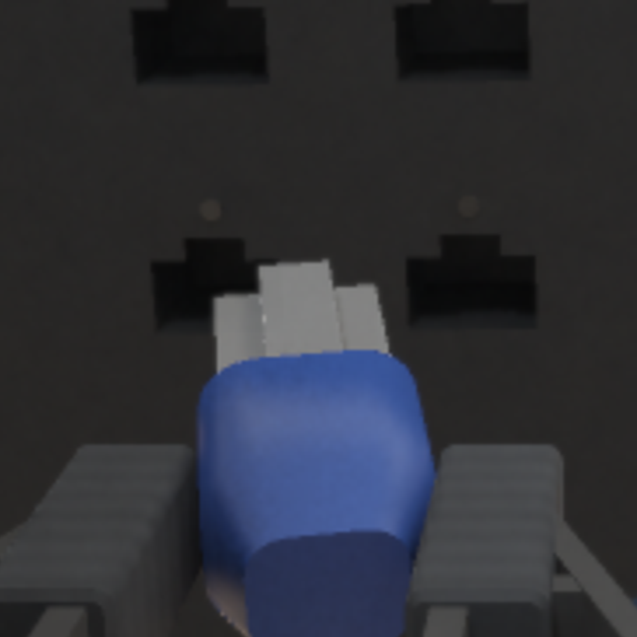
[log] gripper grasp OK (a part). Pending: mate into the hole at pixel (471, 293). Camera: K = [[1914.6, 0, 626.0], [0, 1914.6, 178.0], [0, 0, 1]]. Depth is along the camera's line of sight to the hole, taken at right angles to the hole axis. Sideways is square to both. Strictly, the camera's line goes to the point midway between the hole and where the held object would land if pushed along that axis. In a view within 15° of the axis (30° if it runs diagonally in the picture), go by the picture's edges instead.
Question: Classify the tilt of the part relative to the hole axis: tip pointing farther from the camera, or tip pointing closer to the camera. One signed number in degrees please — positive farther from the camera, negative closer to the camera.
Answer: -4
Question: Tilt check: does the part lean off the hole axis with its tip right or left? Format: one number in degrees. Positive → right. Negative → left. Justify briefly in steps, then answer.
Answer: Tip at [297, 329]
30 mm back along its center line: [325, 559]
If it were straight, that would be at [212, 495]
The difference has a component of 127.2 px right
At about 16.96 px/mm, that's 127.2 / 16.96 = 7.5 mm
Its tail end leans asin(7.5 / 30) = 14° that way, so its tip points left
=> -14
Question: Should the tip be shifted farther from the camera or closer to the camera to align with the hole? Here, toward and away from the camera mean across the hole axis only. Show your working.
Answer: Tip at [297, 329], hole at [471, 293]
Gap along the axis ≈ 38.5 mm
Pushed straight in, it lands at [366, 195]
Its miss has a component of 56.4 px closer to the camera
Scale that way ≈ 10.16 px/mm
Offset = 56.4 / 10.16 = 5.6 mm
=> farther
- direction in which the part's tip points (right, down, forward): [-0.21, -0.39, 0.90]
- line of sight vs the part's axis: 28°
